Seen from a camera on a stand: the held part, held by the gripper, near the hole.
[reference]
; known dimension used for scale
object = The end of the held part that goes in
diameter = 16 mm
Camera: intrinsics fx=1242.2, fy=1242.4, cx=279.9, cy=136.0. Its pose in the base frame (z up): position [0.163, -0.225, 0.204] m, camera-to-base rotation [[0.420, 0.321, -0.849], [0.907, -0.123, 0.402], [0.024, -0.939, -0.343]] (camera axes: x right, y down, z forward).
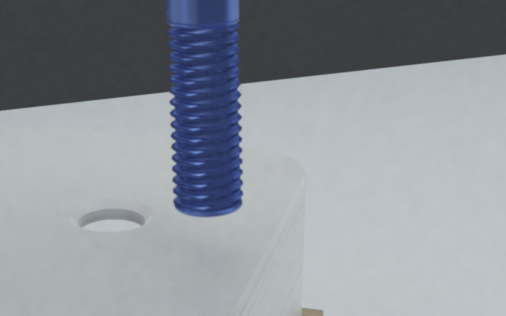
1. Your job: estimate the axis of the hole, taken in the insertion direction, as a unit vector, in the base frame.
[0.00, 0.00, -1.00]
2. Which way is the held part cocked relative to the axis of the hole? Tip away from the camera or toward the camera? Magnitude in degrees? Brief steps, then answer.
Tip at (208, 206)
30 mm back along its center line: (204, 76)
If it were straight, that would be at (209, 78)
The difference has a component of 2.6 px away from the camera
At about 1.39 px/mm, that's 2.6 / 1.39 = 1.9 mm
Its top leans asin(1.9 / 30) = 4° that way, so its tip points toward the camera
Answer: Toward, 4°
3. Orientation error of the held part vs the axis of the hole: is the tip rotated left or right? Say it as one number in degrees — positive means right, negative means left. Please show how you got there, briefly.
Tip at (208, 206)
30 mm back along its center line: (204, 76)
If it were straight, that would be at (209, 78)
The difference has a component of 4.0 px left
At about 4.62 px/mm, that's 4.0 / 4.62 = 0.9 mm
Its top leans asin(0.9 / 30) = 2° that way, so its tip points right
Answer: 2
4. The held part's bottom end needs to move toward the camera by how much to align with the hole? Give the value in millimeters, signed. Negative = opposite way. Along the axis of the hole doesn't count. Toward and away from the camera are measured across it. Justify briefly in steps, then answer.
Tip at (208, 206), hole at (111, 214)
Gap along the axis ≈ 12.3 mm
Pushed straight in, it lands at (208, 255)
Its miss has a component of 42.9 px toward the camera
Scale that way ≈ 1.77 px/mm
Offset = 42.9 / 1.77 = 24.2 mm
Answer: -24.2
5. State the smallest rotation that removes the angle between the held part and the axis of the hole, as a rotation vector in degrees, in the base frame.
[0, 4, 0]
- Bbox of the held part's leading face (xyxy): [176, 195, 240, 217]
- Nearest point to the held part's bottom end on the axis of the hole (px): (110, 167)
